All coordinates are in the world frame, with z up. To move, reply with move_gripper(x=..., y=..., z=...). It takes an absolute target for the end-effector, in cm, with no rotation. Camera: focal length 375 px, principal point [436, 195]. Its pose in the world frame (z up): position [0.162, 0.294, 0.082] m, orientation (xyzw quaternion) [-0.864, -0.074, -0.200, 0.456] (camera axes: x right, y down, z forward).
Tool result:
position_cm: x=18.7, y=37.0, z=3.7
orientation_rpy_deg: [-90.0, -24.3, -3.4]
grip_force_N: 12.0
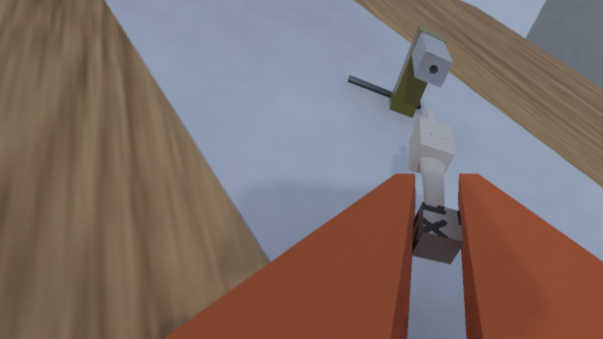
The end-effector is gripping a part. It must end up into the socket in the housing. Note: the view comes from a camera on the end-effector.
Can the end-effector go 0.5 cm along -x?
move_gripper(x=18.2, y=37.0, z=3.7)

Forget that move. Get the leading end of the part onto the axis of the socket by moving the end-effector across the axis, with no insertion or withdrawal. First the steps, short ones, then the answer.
Now at x=18.7, y=37.0, z=3.7
Move by x=0.7, y=0.0, z=0.0
x: 18.7 + 0.7 = 19.4
y: 37.0 + 0.0 = 37.0
z: 3.7 + 0.0 = 3.7
Answer: move_gripper(x=19.4, y=37.0, z=3.7)
